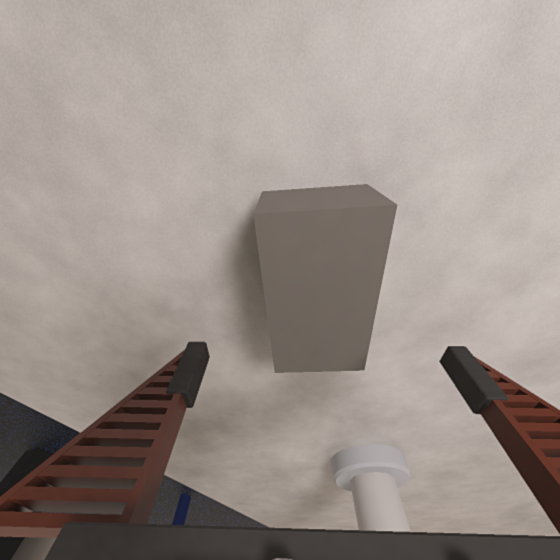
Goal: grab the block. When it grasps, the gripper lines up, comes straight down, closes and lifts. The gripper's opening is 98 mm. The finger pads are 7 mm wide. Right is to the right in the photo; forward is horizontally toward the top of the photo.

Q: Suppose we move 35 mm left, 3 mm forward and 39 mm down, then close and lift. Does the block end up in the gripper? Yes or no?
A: No

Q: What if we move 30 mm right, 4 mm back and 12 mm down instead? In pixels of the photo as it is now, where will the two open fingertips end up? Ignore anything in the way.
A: (279, 337) and (489, 340)

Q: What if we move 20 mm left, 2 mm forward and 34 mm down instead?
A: (189, 297) and (371, 300)

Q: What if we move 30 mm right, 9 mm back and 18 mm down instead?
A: (279, 334) and (474, 337)

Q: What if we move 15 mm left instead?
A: (174, 348) and (407, 353)

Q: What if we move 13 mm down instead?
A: (216, 327) and (426, 331)
